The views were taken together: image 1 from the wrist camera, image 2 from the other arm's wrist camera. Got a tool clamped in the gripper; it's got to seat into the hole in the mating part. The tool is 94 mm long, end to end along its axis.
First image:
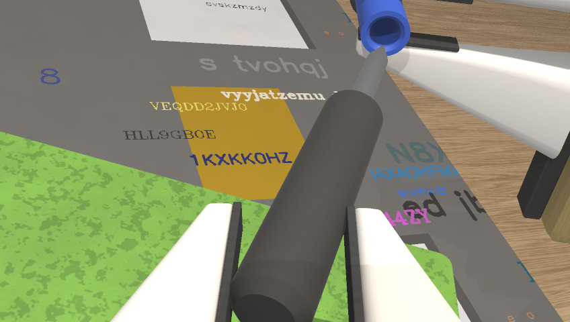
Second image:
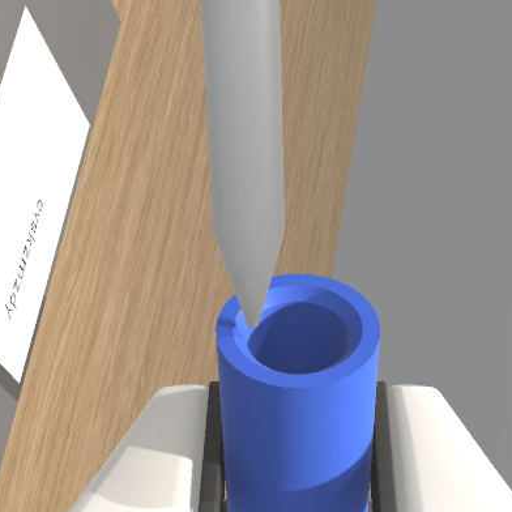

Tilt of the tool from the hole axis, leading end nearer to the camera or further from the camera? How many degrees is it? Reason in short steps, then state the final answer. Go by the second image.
Leading end at (252, 325)
20 mm back along its center line: (243, 77)
If it were straight, that would be at (245, 111)
The difference has a component of 44.0 px further from the camera
At about 7.88 px/mm, that's 44.0 / 7.88 = 5.6 mm
Its back end leans asin(5.6 / 20) = 16° that way, so its leading end points nearer to the camera
Answer: 16° nearer
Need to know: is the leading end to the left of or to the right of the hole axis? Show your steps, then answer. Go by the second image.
Leading end at (252, 325), hole at (297, 327)
Gap along the axis ≈ 0.3 mm
Pushed straight in, it lands at (252, 328)
Its miss has a component of 45.0 px to the left
Scale that way ≈ 12.63 px/mm
Offset = 45.0 / 12.63 = 3.6 mm
Answer: Left
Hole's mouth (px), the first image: (385, 34)
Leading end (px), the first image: (383, 46)
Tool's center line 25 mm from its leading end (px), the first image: (363, 91)
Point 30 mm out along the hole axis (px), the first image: (399, 92)
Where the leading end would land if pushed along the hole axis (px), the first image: (383, 46)
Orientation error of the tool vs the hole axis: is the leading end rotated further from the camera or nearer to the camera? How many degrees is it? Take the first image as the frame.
5° further
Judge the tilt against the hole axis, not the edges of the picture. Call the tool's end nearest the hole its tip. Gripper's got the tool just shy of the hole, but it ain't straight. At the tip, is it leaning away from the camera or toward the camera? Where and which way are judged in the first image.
Away
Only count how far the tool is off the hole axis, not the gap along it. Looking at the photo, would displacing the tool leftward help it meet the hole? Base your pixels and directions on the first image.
No
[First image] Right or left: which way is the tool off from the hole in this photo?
It's off to the left.
